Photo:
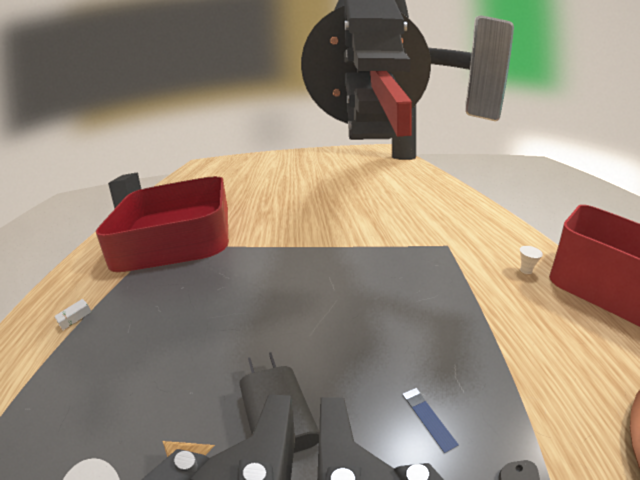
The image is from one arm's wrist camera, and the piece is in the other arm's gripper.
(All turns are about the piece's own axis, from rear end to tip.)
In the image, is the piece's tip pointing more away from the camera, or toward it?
toward
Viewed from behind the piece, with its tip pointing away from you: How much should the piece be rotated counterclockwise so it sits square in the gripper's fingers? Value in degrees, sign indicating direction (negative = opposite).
4
